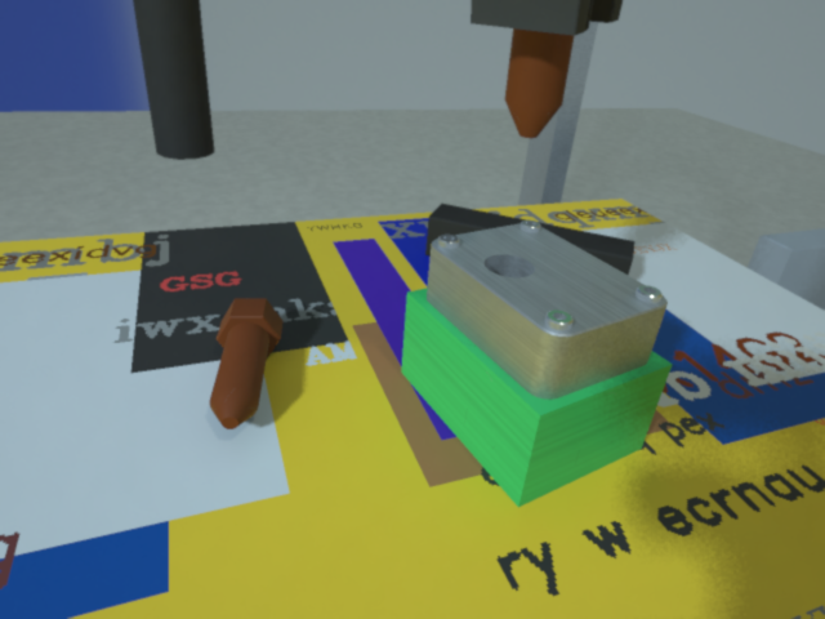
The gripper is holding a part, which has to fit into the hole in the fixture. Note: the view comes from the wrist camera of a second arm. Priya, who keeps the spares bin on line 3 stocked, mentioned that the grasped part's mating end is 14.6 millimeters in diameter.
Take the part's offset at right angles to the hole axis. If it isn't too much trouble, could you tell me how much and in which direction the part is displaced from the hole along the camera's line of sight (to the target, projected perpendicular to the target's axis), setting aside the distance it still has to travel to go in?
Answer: 1.4 mm toward the camera

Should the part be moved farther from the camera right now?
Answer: Yes

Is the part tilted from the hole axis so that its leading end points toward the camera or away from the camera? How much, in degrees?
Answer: 3° away
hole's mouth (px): [509, 265]
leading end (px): [528, 135]
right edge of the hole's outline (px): [534, 269]
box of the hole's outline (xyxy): [484, 254, 534, 277]
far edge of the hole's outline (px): [511, 255]
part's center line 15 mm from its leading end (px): [537, 75]
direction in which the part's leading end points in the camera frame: [-0.04, 0.84, 0.54]
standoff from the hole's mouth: 38.7 mm
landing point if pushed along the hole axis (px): [506, 267]
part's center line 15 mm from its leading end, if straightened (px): [538, 74]
